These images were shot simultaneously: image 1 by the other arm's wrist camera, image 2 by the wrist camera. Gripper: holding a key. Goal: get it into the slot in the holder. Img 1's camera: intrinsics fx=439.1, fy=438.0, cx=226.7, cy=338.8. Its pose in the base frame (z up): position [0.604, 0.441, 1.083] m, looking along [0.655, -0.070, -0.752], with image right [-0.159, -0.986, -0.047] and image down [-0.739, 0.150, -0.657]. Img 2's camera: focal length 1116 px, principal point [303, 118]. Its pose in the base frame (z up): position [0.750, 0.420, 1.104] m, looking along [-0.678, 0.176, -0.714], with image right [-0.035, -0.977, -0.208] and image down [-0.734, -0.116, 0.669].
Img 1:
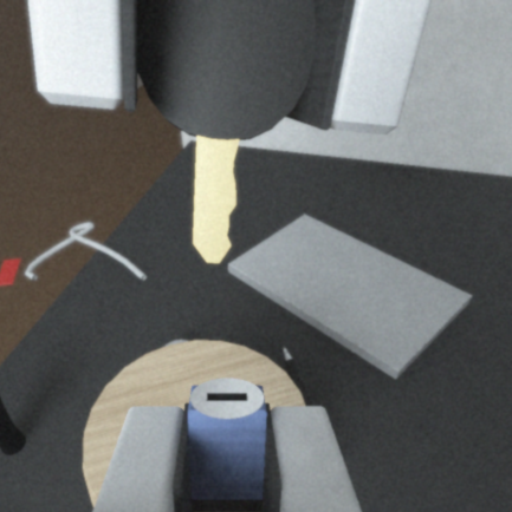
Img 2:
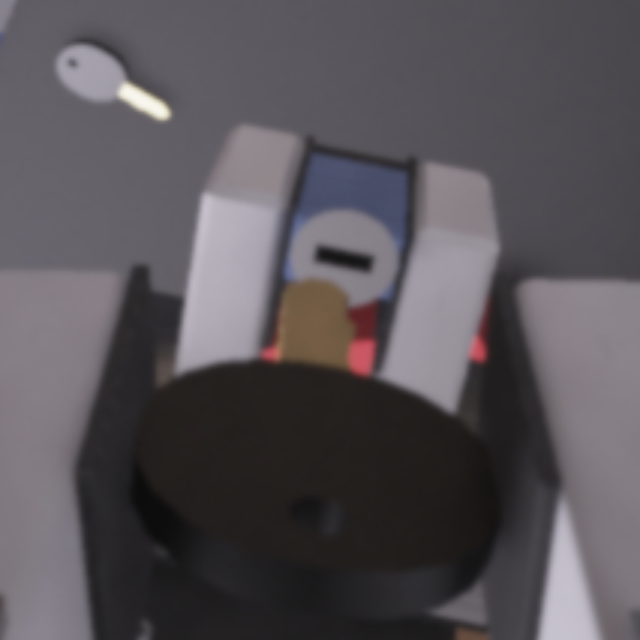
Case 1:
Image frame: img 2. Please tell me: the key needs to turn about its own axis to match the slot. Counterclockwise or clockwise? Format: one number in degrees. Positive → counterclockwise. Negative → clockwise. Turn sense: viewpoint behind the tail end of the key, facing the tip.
-1

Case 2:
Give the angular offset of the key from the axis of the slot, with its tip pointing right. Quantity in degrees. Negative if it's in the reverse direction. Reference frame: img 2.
-4

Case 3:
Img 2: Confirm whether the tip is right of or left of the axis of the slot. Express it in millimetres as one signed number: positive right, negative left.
-2.0

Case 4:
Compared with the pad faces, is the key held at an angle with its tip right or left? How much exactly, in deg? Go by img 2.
0°

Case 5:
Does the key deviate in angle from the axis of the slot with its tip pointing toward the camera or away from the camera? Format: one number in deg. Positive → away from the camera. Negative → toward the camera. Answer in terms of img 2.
6

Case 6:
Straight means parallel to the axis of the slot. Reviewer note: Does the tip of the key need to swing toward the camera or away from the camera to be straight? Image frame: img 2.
The tip needs to swing 6° toward the camera.

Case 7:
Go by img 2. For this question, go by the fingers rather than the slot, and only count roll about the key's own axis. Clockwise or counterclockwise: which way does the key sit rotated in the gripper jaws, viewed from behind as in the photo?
Clockwise

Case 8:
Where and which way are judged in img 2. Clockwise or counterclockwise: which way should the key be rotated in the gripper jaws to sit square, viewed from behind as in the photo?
Counterclockwise

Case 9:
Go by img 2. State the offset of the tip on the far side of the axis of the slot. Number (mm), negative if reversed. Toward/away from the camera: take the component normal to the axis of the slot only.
-7.9
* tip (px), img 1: [213, 261]
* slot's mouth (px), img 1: [227, 397]
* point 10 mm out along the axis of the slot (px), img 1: [227, 346]
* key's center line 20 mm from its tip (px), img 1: [219, 133]
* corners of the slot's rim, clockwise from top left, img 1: [207, 393], [247, 393], [247, 401], [206, 401]
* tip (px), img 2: [319, 289]
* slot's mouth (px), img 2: [343, 258]
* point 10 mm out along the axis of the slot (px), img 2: [337, 300]
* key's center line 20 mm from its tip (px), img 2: [318, 388]
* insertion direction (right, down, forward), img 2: [0.10, -0.35, 0.93]
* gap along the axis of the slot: 22.3 mm
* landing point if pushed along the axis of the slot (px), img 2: [336, 197]
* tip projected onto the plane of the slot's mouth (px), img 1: [214, 374]

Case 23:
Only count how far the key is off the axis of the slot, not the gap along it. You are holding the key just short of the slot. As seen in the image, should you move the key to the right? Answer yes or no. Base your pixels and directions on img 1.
Yes
